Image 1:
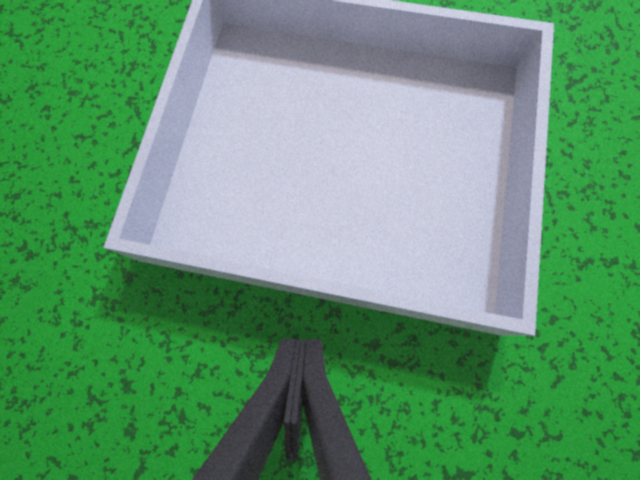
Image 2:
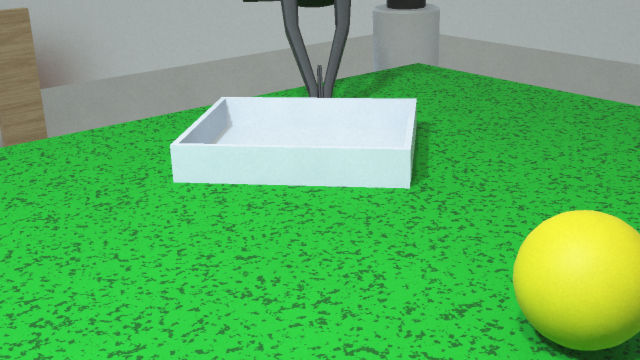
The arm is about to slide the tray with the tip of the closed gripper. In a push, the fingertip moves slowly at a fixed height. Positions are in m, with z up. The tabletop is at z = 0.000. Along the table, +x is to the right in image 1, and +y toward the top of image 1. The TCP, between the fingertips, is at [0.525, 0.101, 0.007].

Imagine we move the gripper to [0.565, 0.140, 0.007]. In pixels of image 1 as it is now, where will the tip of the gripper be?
[407, 248]

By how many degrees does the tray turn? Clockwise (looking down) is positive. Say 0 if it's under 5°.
-18
